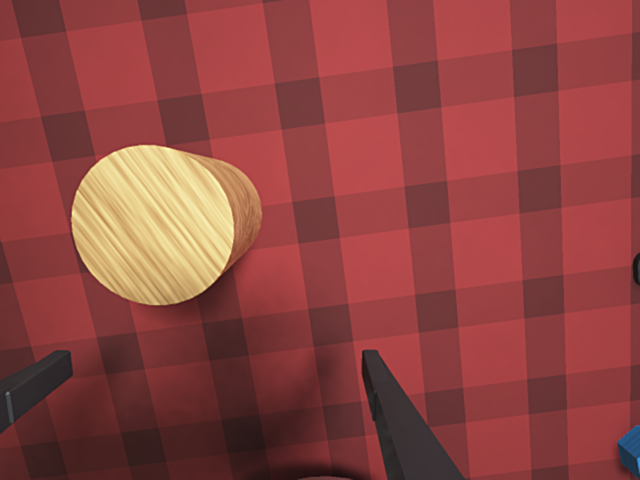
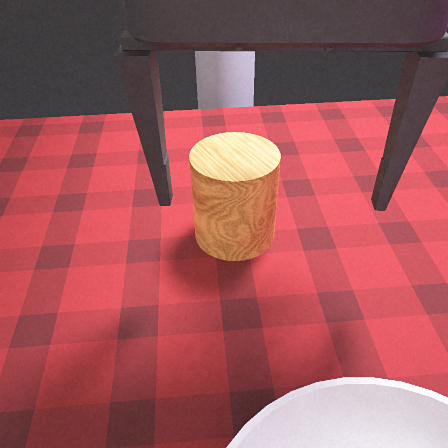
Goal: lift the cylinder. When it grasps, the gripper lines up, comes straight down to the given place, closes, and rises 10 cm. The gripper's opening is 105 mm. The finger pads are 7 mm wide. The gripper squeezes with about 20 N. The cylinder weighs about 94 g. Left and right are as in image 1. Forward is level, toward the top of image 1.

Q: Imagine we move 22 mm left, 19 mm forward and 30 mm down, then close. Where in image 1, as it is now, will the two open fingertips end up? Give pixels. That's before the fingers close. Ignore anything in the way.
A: (65, 286) and (304, 286)

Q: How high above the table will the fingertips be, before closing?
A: 35 mm

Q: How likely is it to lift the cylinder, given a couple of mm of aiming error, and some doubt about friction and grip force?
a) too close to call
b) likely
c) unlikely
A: c
